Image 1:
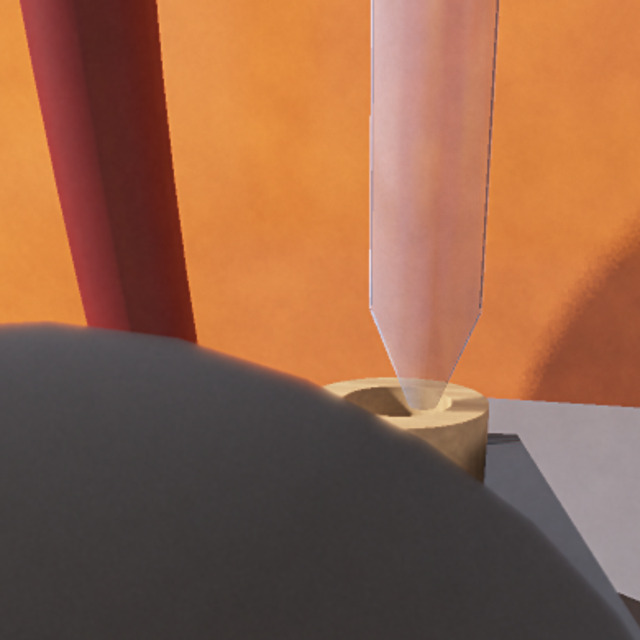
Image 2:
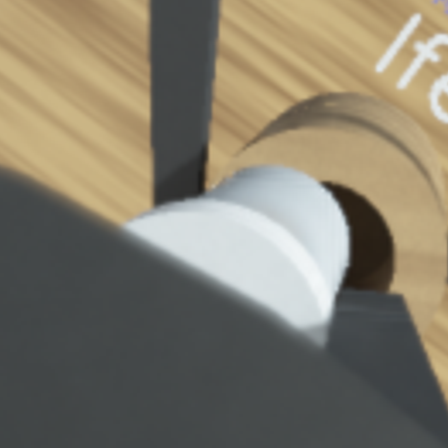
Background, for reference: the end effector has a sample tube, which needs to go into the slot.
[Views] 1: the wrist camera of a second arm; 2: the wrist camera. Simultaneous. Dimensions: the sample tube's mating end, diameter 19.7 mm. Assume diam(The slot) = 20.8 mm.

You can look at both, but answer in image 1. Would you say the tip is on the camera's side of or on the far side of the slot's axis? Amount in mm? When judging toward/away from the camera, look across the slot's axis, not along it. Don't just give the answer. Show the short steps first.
Tip at [422, 406], slot at [396, 400]
Gap along the axis ≈ 0.2 mm
Pushed straight in, it lands at [422, 407]
Its miss has a component of 6.1 px towards the camera
Scale that way ≈ 1.5 px/mm
Offset = 6.1 / 1.5 = 4.1 mm
Answer: camera's side, 4.1 mm

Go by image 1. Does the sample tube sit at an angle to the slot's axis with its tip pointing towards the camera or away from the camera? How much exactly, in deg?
away, 1°
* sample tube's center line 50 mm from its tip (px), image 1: [432, 107]
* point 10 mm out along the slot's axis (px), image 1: [397, 347]
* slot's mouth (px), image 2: [317, 258]
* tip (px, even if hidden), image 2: [281, 228]
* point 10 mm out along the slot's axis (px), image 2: [312, 271]
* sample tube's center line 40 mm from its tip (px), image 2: [247, 272]
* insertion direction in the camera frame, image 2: [0.06, -0.22, 0.97]
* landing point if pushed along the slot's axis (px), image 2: [281, 227]

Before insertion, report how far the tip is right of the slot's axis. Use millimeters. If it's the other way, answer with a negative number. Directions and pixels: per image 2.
-4.8

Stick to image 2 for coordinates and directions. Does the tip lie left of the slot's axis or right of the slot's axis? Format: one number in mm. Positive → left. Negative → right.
4.8
